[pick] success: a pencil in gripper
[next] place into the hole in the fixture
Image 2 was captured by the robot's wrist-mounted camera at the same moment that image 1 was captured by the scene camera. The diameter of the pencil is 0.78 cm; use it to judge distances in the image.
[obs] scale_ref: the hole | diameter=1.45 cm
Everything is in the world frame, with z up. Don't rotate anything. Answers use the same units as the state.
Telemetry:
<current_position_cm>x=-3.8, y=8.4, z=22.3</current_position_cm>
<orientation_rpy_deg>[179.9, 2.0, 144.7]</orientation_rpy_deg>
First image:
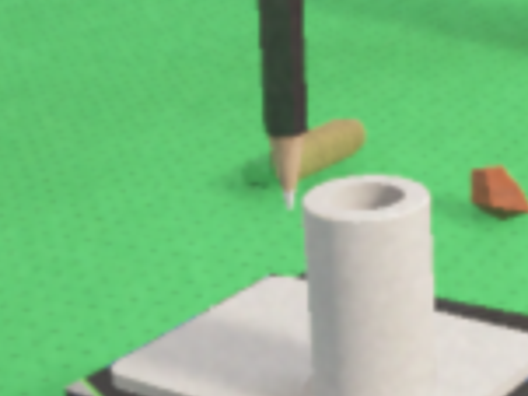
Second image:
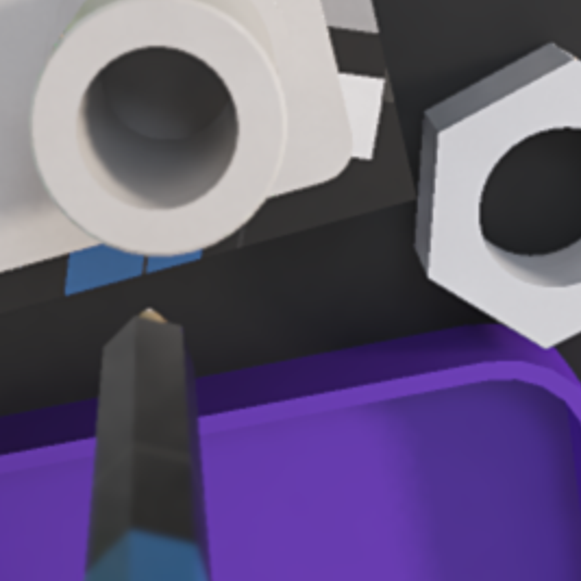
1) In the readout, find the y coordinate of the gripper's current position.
8.4
